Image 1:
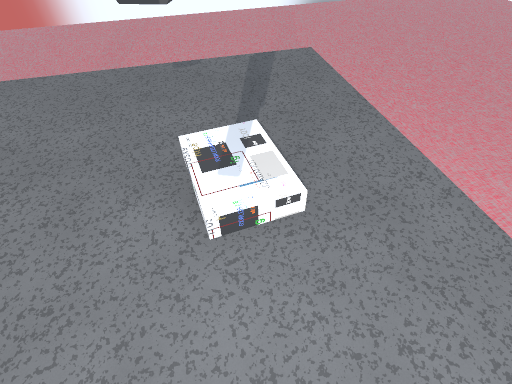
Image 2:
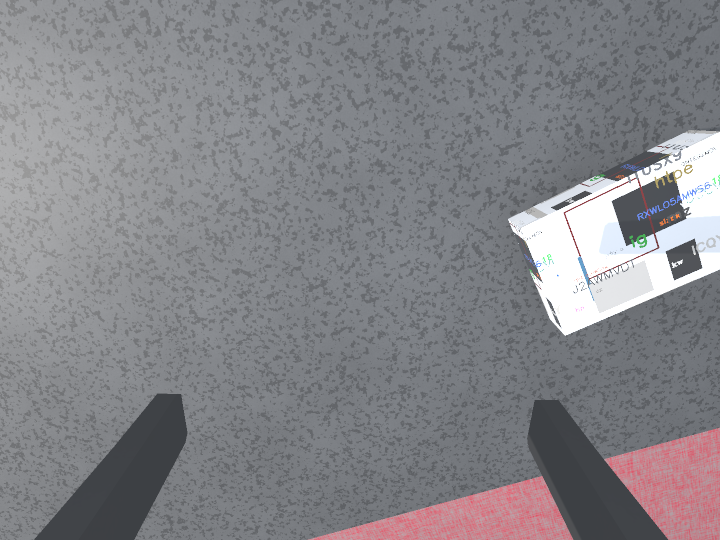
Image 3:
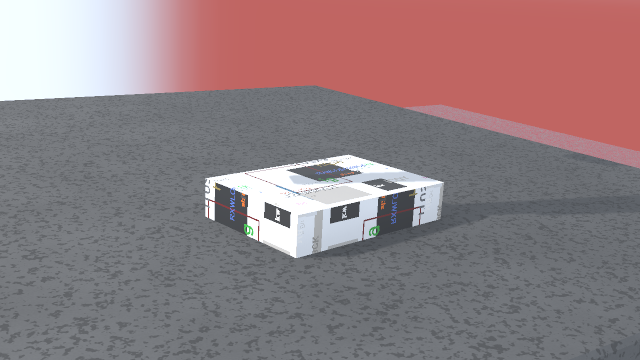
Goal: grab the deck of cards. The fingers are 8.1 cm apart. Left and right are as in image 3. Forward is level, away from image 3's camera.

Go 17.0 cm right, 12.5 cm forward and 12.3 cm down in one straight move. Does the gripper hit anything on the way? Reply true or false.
false
